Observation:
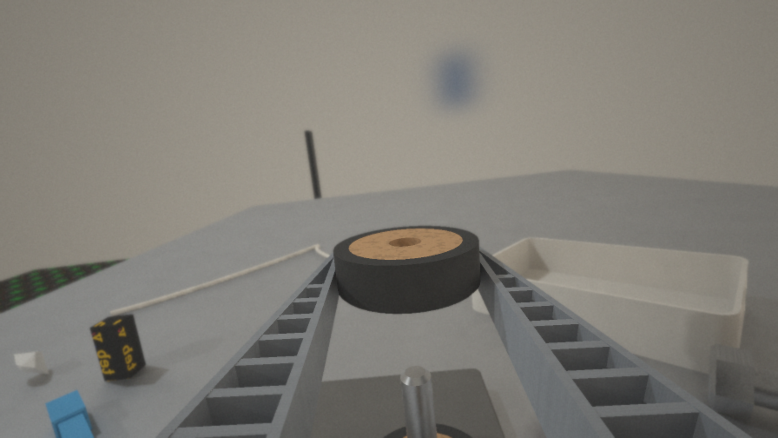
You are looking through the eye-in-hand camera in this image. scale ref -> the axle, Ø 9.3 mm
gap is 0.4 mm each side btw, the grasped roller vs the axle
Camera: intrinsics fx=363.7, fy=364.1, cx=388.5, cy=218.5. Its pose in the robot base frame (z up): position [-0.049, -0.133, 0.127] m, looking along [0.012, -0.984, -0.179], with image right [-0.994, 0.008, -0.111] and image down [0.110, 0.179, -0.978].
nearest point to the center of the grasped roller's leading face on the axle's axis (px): [406, 293]
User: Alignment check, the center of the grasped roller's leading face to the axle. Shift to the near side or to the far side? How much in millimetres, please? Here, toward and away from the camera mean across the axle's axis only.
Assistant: near side, 8.1 mm
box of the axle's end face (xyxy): [404, 365, 425, 378]
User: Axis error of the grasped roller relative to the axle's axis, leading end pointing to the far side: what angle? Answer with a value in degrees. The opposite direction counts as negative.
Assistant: 1
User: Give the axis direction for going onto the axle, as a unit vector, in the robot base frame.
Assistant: [0.00, 0.00, -1.00]
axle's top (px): [415, 371]
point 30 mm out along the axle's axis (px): [404, 277]
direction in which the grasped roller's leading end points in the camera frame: [0.09, 0.98, 0.19]
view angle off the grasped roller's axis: 69 degrees
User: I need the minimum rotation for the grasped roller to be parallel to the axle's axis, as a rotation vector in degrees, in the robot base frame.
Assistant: [1, 1, 0]
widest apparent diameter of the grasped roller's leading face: 142 px
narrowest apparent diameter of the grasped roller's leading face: 53 px
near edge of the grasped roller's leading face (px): [412, 314]
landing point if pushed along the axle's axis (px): [416, 356]
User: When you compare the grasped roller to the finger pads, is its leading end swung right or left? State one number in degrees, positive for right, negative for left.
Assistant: 2
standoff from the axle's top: 25.2 mm
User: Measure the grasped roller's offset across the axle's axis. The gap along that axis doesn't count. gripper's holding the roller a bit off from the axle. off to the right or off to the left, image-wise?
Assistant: to the right
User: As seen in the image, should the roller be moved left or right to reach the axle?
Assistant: Left
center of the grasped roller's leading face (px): [408, 283]
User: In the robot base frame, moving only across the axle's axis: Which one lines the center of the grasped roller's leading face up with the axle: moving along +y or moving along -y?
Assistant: +y
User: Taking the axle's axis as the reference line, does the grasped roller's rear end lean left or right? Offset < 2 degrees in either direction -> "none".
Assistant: none
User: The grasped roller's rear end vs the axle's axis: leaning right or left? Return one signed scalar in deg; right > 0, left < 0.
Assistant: 1
